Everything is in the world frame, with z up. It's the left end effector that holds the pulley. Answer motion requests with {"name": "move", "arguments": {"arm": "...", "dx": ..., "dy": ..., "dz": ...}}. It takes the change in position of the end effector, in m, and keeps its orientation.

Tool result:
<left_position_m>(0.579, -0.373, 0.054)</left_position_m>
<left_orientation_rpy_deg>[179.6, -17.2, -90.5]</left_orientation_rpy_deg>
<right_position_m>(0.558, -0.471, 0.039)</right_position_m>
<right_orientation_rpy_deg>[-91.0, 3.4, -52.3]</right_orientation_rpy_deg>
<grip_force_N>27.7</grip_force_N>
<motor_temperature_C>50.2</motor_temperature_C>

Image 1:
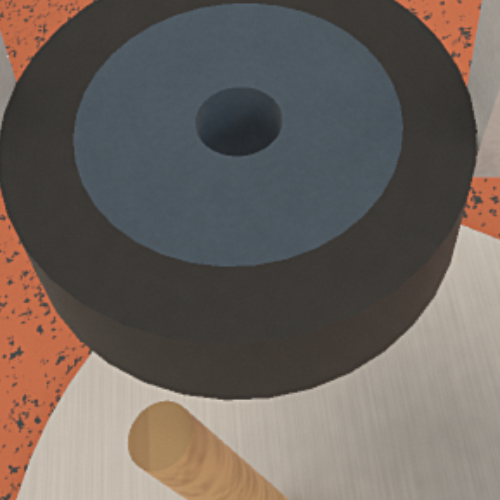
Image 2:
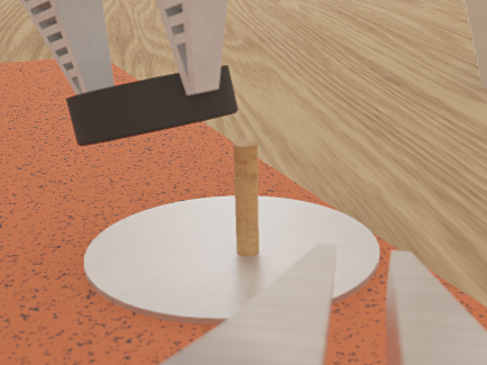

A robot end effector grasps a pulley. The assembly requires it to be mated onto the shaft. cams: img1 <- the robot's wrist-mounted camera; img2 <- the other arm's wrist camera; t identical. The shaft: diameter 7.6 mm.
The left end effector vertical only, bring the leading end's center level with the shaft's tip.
{"name": "move", "arguments": {"arm": "left", "dx": 0.000, "dy": 0.000, "dz": -0.007}}

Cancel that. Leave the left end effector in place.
{"name": "move", "arguments": {"arm": "left", "dx": 0.000, "dy": 0.000, "dz": 0.000}}

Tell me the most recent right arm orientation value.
[-91.0, 3.4, -52.3]
